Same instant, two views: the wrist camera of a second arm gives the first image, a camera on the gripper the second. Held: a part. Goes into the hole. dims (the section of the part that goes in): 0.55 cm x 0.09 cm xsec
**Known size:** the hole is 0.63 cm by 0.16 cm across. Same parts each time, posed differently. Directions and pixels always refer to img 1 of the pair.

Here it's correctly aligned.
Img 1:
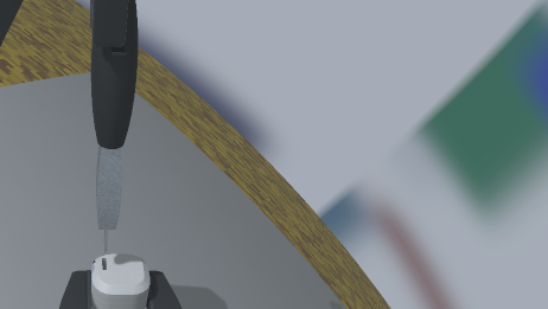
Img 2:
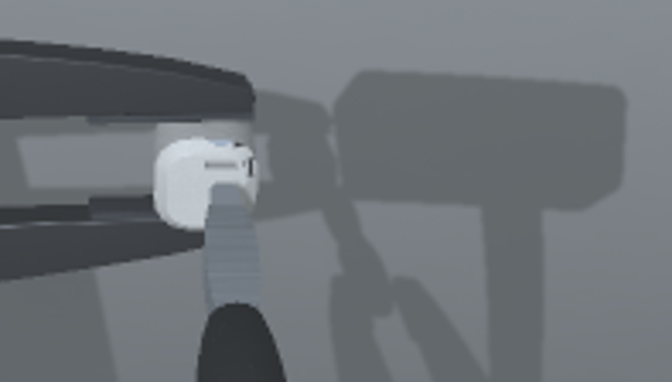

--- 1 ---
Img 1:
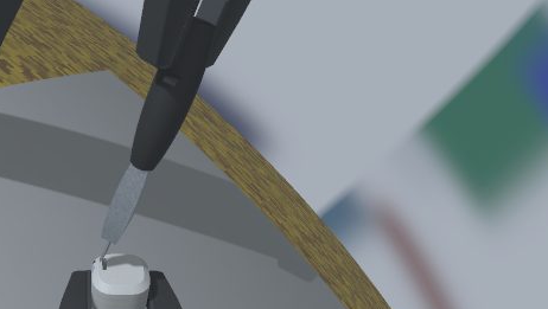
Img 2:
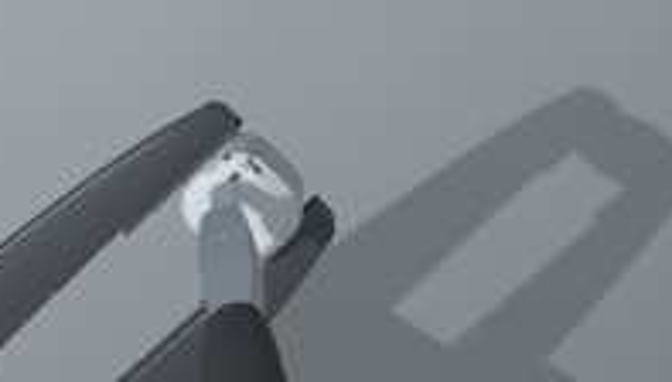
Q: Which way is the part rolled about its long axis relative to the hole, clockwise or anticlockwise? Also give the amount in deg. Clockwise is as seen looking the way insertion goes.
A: clockwise, 25°

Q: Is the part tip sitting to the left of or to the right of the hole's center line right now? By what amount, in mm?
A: left, 1.1 mm

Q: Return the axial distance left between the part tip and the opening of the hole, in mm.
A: 2.1 mm

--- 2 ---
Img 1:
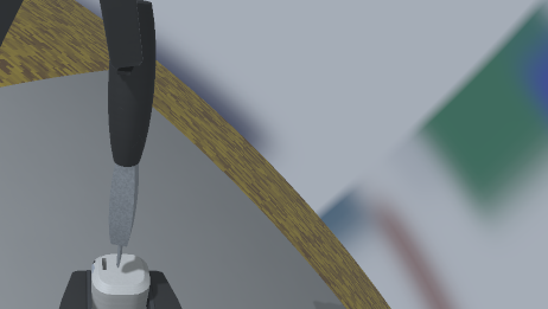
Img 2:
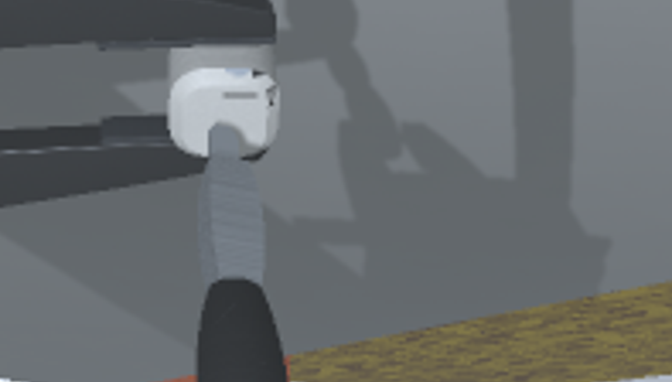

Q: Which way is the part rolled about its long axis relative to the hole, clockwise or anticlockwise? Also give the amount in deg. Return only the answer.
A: clockwise, 15°

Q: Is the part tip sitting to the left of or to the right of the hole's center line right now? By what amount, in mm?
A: right, 5.2 mm

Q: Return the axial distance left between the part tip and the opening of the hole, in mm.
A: 2.8 mm

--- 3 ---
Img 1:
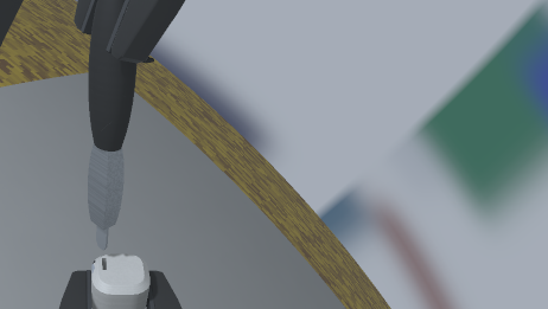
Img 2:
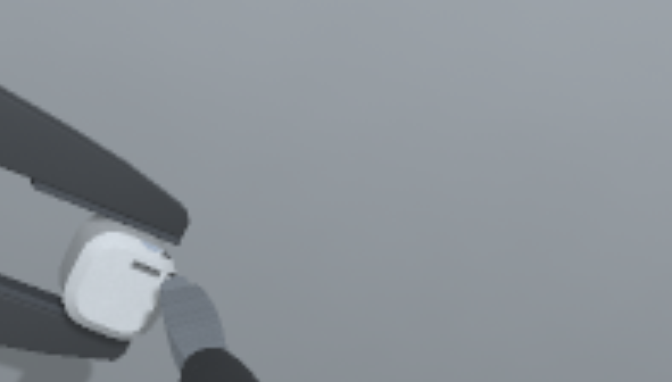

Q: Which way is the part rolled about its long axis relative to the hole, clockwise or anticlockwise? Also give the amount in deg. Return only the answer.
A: anticlockwise, 38°

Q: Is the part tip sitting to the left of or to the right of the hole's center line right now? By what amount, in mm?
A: left, 1.5 mm

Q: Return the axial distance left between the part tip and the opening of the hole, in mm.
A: 3.4 mm
